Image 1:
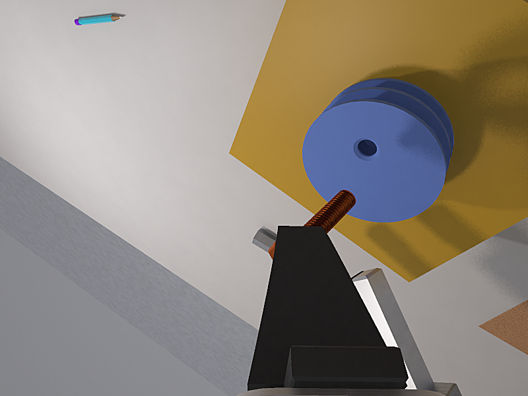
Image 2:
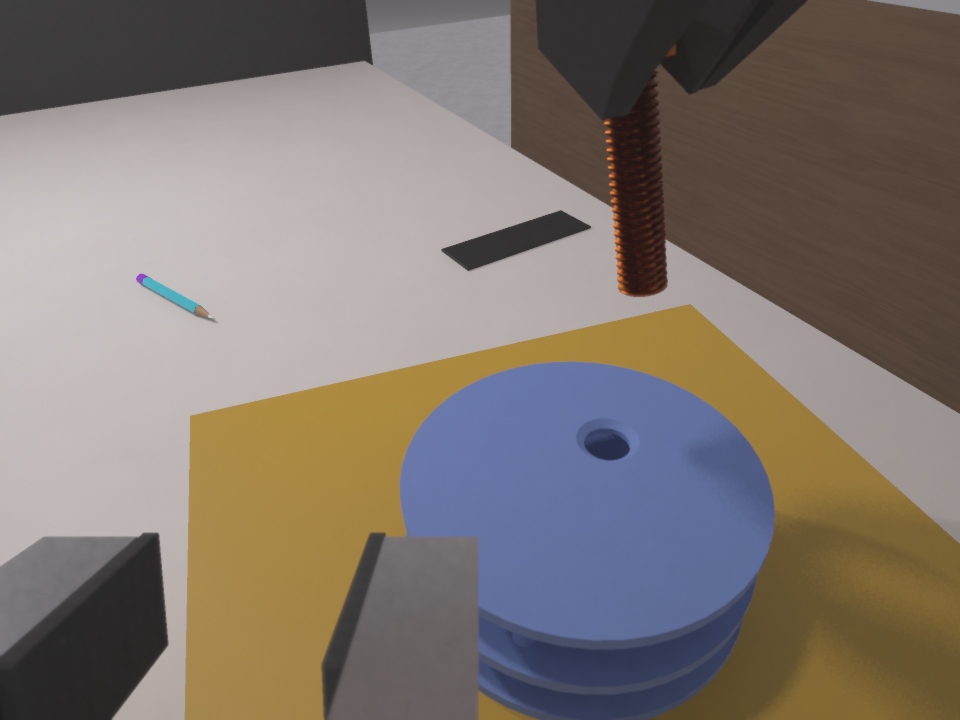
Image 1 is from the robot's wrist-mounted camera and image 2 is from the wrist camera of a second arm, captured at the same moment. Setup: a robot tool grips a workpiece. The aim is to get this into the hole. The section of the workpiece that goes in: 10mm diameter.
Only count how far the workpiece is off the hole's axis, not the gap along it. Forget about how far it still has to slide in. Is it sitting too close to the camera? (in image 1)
Yes
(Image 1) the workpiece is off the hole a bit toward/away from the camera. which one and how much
toward, 1 mm
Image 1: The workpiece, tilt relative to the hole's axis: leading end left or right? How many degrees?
right, 11°
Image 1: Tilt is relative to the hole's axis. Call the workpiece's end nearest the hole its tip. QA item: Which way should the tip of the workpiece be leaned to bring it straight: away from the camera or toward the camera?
The tip should be leaned 3° away from the camera.
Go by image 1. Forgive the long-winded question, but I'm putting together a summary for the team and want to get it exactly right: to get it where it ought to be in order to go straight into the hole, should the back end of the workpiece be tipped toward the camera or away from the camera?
Toward
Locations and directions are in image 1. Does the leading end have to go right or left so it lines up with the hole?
left
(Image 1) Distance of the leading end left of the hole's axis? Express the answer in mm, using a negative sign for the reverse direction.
-4
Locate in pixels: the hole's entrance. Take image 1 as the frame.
x=366, y=149
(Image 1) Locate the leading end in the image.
x=347, y=197
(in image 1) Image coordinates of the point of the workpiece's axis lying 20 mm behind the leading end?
x=324, y=220
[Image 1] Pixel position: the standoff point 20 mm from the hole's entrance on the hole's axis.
x=355, y=168
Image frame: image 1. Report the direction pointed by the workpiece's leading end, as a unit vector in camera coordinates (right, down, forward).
[0.66, -0.52, 0.54]
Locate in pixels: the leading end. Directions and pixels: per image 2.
x=642, y=287
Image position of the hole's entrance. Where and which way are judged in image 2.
x=607, y=439
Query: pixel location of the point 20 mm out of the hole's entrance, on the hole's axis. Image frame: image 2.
x=615, y=374
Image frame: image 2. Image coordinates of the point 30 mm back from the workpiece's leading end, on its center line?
x=633, y=135
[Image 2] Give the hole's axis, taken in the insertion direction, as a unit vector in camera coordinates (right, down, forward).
[0.03, 0.80, 0.59]
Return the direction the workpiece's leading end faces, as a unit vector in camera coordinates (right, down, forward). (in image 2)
[0.17, 0.87, 0.46]
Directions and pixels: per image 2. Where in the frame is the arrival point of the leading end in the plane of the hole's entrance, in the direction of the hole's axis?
x=622, y=448
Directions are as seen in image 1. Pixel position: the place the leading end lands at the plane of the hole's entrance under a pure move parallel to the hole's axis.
x=373, y=151
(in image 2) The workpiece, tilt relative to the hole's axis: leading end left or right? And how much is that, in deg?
right, 10°
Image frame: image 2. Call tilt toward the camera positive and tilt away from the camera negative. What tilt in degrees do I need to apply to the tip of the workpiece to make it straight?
-6°
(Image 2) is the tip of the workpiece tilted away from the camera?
no
